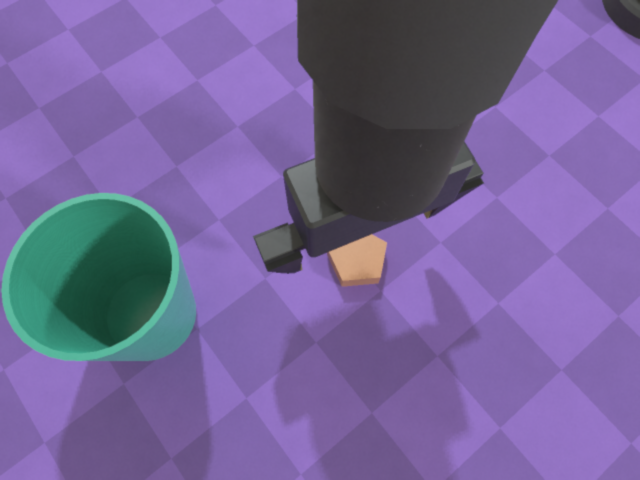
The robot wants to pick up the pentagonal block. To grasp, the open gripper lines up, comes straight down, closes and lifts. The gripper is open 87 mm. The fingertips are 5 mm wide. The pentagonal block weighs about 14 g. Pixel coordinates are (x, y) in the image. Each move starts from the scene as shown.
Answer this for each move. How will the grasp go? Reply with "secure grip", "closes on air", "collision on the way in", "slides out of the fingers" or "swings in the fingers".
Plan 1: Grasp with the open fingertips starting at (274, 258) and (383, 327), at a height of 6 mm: closes on air
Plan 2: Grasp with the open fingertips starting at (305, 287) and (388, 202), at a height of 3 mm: secure grip
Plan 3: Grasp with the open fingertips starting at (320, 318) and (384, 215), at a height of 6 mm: secure grip
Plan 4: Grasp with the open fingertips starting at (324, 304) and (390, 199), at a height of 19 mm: closes on air
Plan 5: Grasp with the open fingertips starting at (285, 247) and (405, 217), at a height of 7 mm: slides out of the fingers
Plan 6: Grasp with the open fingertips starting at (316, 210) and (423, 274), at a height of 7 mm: secure grip
